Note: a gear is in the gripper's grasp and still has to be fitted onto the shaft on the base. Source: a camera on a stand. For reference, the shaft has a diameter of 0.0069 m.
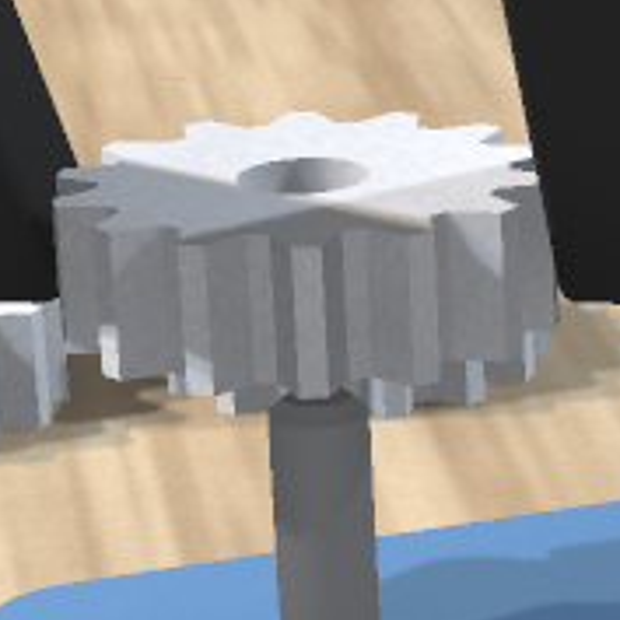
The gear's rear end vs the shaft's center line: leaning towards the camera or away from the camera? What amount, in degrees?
0°

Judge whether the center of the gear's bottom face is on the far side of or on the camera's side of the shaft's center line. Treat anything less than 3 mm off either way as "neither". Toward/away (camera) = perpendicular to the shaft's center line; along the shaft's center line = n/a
neither

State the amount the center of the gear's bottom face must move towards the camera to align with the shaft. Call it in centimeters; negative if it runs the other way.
-0.1
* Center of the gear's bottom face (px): (311, 320)
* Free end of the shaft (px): (317, 396)
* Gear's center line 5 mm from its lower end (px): (307, 247)
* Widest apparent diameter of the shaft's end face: 68 px
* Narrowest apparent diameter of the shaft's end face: 21 px
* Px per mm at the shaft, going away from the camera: 4.6
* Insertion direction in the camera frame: [0.04, 0.90, 0.44]
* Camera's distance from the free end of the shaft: 29.1 cm
